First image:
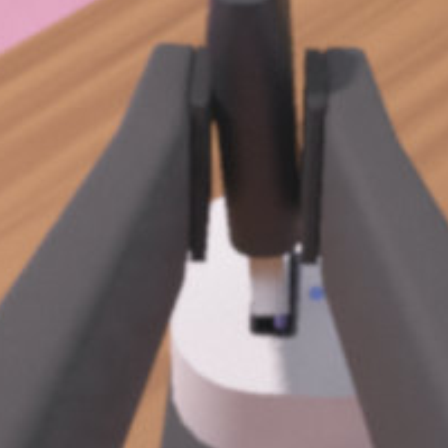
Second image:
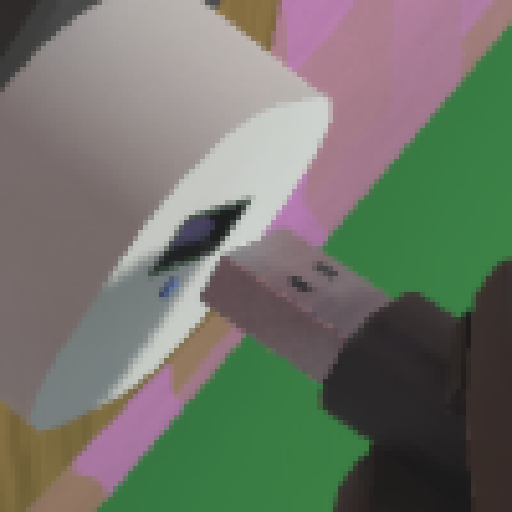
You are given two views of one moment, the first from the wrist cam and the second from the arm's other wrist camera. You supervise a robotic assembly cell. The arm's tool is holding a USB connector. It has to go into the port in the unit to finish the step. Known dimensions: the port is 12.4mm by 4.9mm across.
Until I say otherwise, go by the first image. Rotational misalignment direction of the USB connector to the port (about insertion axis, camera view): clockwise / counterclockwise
counterclockwise
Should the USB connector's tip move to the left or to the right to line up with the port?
right
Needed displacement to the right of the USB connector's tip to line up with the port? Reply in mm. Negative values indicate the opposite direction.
0.6
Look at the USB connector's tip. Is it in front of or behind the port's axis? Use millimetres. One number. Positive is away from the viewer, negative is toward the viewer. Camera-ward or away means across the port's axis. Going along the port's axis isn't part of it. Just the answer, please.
-0.6
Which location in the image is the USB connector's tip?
(271,275)
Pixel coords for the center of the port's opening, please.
(275,291)
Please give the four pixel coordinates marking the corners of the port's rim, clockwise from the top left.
(260,252), (297,254), (292,334), (253,331)
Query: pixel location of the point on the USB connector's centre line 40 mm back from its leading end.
(251,44)
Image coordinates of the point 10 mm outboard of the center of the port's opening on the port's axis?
(277,241)
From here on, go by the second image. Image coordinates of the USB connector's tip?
(241,261)
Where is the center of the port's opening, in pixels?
(201,235)
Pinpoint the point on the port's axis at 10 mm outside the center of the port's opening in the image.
(298,312)
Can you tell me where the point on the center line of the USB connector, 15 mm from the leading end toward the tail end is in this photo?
(396,366)
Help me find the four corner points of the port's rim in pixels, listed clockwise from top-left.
(185,221), (248,201), (216,248), (151,271)
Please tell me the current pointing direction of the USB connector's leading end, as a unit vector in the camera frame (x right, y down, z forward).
[-0.83, -0.54, 0.15]
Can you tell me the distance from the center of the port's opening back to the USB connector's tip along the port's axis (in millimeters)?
4.0 mm
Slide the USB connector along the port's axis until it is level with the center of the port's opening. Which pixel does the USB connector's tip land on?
(202,230)
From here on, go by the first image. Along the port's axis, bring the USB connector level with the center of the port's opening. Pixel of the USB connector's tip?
(270,295)
